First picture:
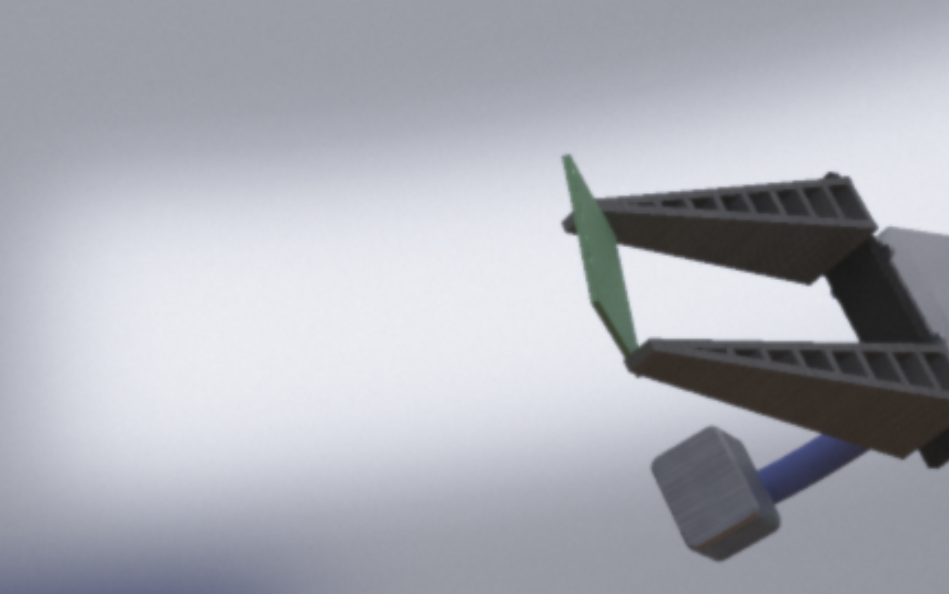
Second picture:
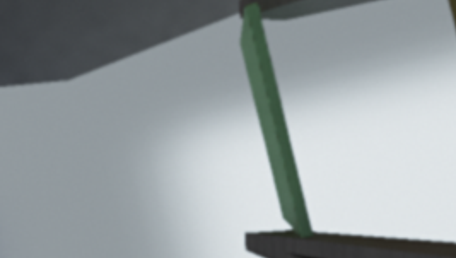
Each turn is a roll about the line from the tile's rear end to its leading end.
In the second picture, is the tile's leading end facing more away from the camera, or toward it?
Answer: away

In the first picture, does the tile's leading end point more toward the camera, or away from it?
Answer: toward

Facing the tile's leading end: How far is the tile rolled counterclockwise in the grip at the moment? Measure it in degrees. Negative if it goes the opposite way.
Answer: -12
